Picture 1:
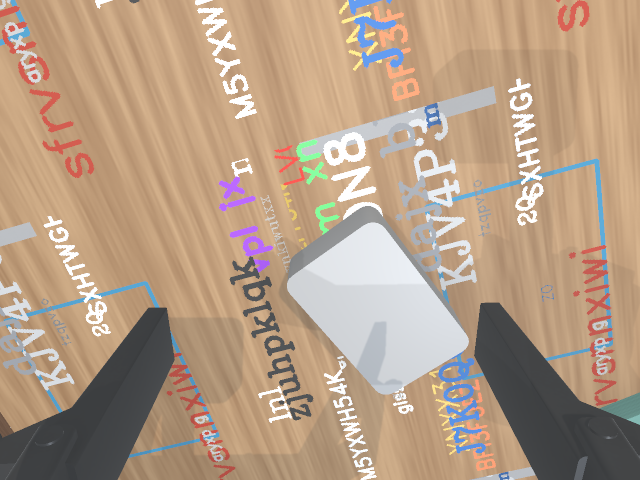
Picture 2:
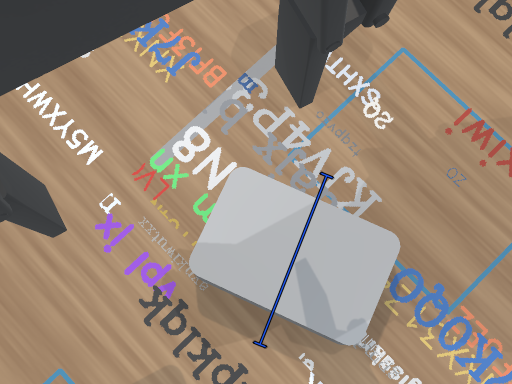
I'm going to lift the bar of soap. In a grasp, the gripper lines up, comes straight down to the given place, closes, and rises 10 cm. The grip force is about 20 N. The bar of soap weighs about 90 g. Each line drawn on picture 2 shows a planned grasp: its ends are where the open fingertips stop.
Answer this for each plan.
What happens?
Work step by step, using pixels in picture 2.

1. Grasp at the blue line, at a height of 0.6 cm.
Open fingertips: (259, 344) and (326, 175)
Way in: clear.
The fingers overlap it by 1.9 cm from their tips.
Width at the pads: 5.4 cm
Once gripped, the pads press on it head-on.
Weight: about 90 g
Center of mass: (293, 256), 0.1 cm horizontally from the middle of where it's gripped
The pads can hold that.
Answer: It's held firmly, and lifts cleanly.
